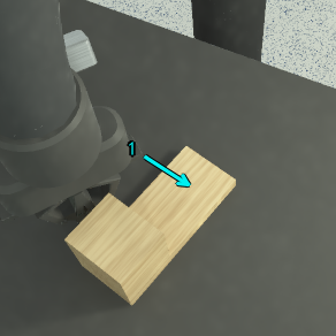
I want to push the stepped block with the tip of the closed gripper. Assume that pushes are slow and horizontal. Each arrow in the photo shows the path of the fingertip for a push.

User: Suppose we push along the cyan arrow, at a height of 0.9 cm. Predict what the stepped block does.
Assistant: It slides, and turns clockwise by about 20° (seen from above).

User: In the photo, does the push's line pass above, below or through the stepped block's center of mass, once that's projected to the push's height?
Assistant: Above it

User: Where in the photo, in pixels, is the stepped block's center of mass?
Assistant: [136, 237]

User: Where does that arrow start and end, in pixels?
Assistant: From [145, 157] to [188, 184]
